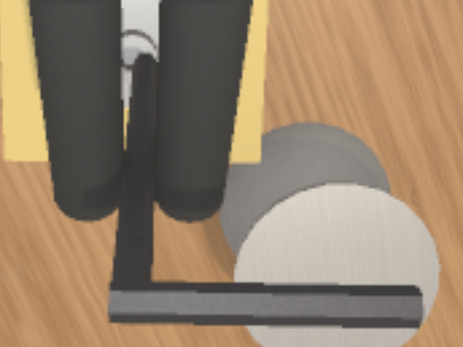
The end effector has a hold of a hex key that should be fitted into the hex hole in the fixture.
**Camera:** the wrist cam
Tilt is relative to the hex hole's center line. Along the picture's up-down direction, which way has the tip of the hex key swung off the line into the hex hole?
Upward

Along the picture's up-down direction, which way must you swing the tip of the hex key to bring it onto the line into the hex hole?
Downward

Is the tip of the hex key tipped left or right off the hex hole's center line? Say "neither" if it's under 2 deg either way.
neither

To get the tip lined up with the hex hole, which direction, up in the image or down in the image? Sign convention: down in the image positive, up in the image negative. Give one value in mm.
+0.3

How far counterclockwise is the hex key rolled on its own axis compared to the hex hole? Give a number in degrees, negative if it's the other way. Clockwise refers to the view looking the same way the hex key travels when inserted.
0.0

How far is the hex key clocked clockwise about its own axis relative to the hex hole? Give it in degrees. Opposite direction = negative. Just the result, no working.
0.0

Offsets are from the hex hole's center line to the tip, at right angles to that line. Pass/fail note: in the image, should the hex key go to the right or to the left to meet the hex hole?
To the left

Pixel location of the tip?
x=145, y=62

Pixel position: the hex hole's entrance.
x=132, y=59

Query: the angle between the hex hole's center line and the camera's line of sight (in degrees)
12.6

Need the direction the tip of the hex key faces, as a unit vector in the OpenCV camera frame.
[0.02, -0.40, 0.92]

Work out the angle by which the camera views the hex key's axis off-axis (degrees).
16.9

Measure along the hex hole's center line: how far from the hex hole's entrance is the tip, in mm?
Can't tell exactly from nearly end-on: about 0 to 17 mm. A look from the side would help.

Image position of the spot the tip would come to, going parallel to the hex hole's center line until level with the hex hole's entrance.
x=145, y=57

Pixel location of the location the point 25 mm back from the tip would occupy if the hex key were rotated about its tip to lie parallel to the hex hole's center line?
x=146, y=102

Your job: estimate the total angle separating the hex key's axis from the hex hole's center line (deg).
4.3
